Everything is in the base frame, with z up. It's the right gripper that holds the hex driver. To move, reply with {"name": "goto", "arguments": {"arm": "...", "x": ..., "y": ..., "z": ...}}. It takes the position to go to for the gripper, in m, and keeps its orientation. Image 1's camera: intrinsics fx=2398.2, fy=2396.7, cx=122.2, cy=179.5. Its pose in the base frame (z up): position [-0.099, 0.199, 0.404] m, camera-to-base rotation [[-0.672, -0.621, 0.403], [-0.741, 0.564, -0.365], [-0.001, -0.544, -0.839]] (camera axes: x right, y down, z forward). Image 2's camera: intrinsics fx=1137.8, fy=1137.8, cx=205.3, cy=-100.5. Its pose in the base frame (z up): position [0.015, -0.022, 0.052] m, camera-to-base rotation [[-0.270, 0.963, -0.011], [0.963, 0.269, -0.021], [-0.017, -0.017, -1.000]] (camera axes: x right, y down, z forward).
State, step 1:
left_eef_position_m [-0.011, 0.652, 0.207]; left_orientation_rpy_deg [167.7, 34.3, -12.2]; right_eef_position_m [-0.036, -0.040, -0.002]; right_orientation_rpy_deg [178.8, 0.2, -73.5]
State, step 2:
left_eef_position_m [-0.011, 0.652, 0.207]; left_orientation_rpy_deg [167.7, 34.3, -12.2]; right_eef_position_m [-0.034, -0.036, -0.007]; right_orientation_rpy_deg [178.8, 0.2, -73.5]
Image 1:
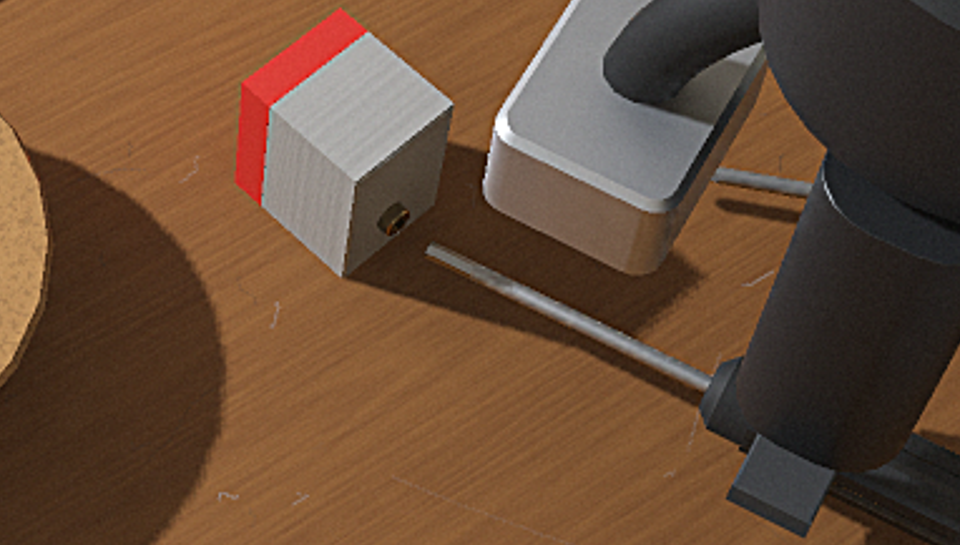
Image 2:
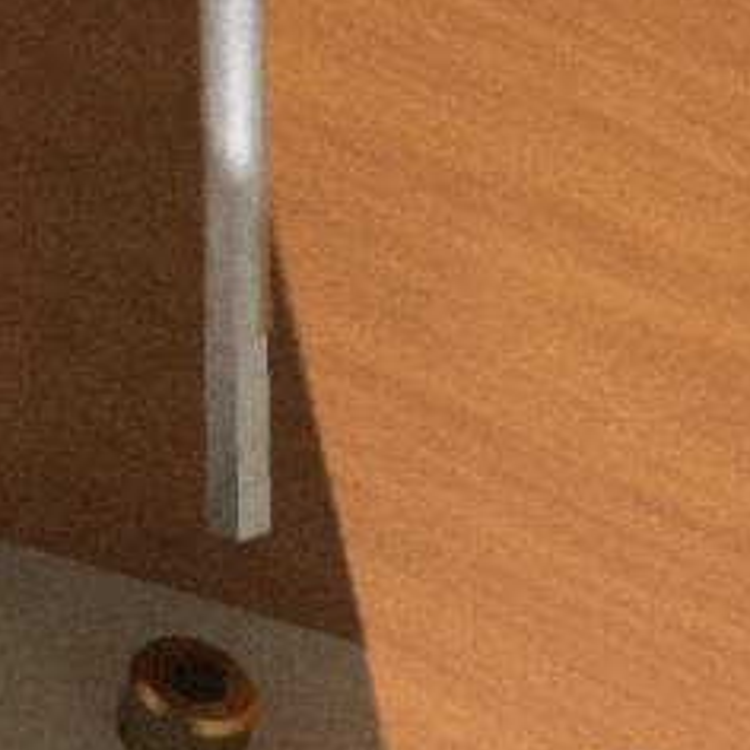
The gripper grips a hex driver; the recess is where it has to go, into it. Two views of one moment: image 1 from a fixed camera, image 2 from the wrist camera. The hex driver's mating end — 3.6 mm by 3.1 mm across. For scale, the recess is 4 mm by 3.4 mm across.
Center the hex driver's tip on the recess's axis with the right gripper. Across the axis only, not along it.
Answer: {"name": "goto", "arguments": {"arm": "right", "x": -0.034, "y": -0.036, "z": -0.007}}

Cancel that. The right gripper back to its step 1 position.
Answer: {"name": "goto", "arguments": {"arm": "right", "x": -0.036, "y": -0.040, "z": -0.002}}
